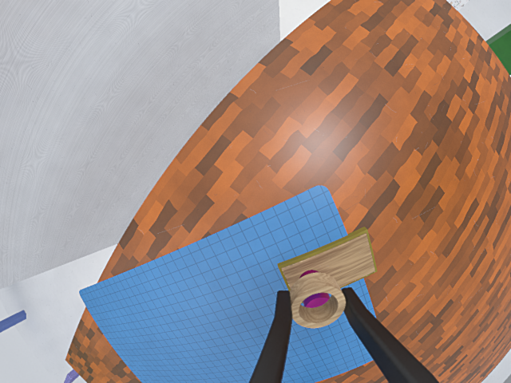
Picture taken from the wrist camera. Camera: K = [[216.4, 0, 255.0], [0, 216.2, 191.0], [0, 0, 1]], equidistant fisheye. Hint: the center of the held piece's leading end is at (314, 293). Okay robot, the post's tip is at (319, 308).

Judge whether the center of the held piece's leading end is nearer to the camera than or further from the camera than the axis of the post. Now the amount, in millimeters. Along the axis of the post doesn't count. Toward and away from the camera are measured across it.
Nearer, 35.3 mm
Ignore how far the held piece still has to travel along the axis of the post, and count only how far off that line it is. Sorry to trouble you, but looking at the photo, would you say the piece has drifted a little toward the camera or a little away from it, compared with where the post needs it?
toward
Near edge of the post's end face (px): (316, 298)
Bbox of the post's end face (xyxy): [305, 297, 332, 318]
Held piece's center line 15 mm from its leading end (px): (318, 306)
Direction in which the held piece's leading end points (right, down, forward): [0.07, -0.14, 0.99]
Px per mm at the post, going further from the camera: 0.8
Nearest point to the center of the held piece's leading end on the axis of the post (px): (324, 325)
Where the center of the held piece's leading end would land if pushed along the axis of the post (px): (309, 277)
